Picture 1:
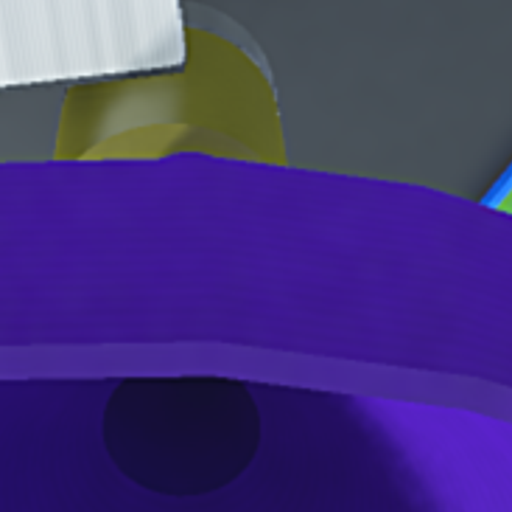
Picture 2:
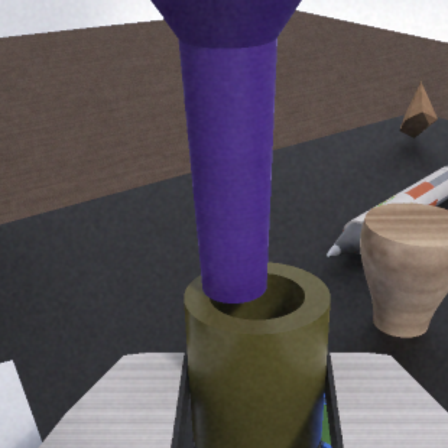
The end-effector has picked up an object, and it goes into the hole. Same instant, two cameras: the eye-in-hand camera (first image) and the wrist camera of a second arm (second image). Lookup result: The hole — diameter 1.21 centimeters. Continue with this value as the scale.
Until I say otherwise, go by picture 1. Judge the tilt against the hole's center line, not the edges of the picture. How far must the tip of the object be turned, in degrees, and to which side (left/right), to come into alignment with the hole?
2 degrees, left
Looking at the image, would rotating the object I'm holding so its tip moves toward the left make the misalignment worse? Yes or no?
No
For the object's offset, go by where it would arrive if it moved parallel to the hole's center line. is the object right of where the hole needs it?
yes
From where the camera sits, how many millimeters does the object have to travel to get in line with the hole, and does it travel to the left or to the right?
1 mm, to the left
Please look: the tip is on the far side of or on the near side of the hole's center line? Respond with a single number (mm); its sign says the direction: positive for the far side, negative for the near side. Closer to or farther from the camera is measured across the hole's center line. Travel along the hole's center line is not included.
-3
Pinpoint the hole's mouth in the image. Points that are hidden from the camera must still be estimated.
[170, 243]
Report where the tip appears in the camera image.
[189, 205]
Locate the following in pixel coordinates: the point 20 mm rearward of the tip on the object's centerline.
[184, 342]
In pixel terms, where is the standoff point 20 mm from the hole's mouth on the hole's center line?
[170, 385]
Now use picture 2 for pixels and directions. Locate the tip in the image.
[234, 286]
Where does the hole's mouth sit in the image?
[257, 295]
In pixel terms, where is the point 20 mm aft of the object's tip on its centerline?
[230, 130]
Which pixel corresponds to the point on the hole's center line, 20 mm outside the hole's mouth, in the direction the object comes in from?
[257, 136]
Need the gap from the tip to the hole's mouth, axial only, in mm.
0
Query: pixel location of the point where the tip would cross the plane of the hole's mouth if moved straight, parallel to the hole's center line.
[234, 288]
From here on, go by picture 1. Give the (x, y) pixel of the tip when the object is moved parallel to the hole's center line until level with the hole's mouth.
[189, 204]
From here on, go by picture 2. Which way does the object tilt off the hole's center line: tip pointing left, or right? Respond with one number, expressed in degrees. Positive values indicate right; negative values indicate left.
0
